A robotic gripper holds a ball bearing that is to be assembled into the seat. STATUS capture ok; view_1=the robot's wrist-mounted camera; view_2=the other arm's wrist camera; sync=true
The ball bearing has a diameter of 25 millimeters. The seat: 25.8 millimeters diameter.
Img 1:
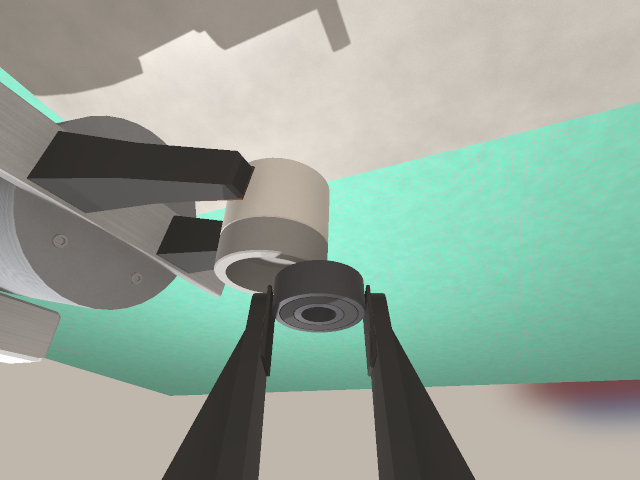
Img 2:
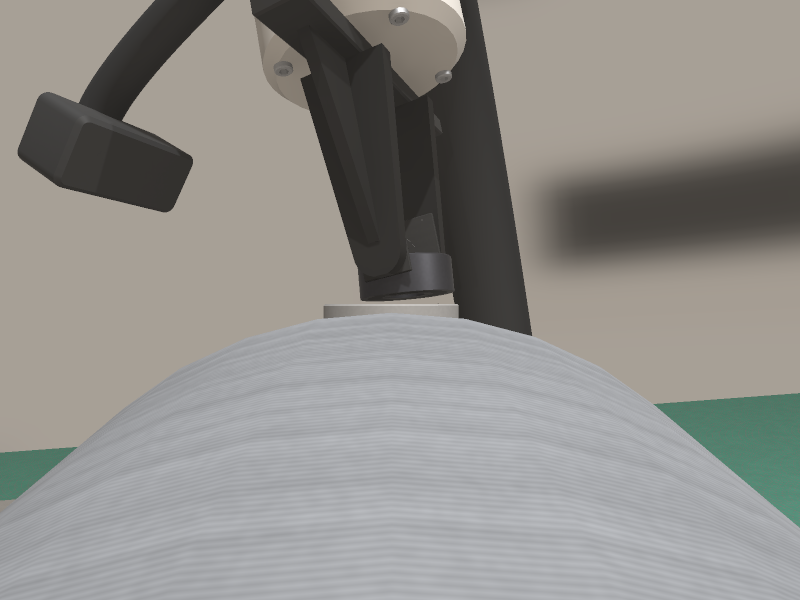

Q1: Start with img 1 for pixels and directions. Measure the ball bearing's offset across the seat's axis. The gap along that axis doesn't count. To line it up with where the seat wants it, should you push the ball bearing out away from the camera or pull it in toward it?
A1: Push out
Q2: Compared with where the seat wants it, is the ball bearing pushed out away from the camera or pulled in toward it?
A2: Pulled in
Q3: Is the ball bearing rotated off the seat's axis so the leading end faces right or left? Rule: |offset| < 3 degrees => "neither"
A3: neither
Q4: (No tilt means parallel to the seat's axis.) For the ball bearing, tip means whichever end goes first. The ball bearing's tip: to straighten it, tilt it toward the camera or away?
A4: Toward, by 7°.
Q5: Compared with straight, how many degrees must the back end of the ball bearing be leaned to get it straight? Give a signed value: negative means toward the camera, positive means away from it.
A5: +7°
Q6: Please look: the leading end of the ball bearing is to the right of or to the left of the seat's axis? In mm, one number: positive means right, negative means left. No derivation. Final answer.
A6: 13.8
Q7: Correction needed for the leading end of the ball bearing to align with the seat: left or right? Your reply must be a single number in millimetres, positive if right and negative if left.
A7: -13.8
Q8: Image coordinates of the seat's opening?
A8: [270, 277]
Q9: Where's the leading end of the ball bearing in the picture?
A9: [319, 284]
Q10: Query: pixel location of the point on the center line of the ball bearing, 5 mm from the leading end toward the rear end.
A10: [318, 300]
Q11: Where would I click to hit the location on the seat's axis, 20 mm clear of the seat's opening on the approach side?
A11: [263, 347]
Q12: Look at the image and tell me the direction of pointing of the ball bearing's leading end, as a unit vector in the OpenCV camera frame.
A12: [0.00, -0.81, 0.59]
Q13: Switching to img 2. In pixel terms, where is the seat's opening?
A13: [391, 303]
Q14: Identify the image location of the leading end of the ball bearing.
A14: [407, 295]
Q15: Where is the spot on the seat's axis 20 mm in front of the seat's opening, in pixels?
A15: [391, 220]
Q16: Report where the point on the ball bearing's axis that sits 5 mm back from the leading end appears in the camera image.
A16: [405, 277]
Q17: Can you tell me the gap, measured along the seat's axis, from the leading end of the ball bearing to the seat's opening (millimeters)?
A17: 2.1
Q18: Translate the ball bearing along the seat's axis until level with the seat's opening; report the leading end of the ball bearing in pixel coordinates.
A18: [407, 303]
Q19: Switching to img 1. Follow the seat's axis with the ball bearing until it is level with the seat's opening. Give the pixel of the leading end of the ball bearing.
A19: [319, 277]
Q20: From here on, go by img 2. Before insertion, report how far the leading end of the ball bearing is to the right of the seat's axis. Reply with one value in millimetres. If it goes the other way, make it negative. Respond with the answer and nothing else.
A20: 4.1
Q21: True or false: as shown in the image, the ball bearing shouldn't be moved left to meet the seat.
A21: False
